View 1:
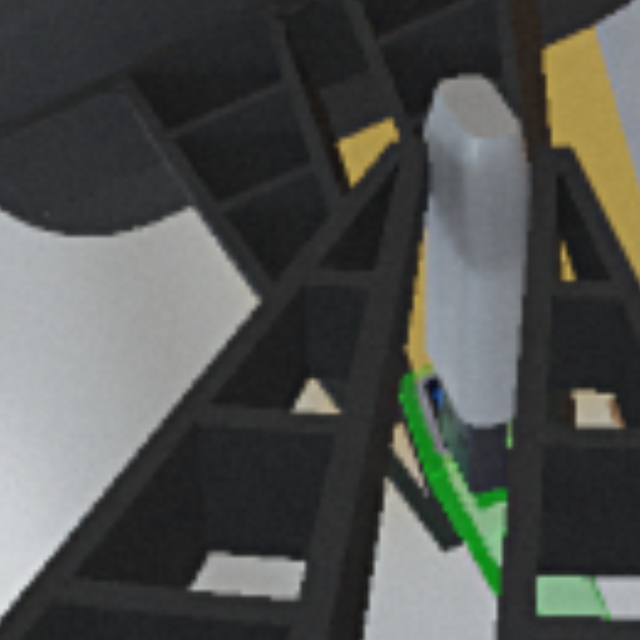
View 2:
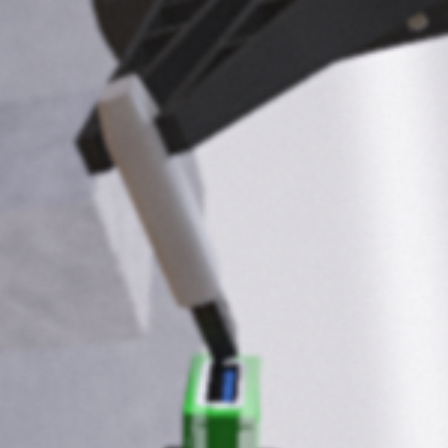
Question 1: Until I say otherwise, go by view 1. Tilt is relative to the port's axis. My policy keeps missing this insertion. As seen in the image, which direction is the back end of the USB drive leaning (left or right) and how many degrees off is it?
Right, 21 degrees
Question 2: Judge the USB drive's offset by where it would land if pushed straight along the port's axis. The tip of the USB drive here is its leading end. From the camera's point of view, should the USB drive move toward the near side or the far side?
Toward the far side.
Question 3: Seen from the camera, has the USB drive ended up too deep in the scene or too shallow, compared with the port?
Too shallow
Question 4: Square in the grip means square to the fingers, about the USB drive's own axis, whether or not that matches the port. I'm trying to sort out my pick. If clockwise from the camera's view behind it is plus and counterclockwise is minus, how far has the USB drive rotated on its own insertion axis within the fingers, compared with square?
-22°
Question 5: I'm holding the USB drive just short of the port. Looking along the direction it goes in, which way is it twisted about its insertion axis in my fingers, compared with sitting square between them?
Counterclockwise
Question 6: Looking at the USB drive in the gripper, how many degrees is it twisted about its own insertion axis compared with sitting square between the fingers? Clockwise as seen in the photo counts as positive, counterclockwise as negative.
-22°
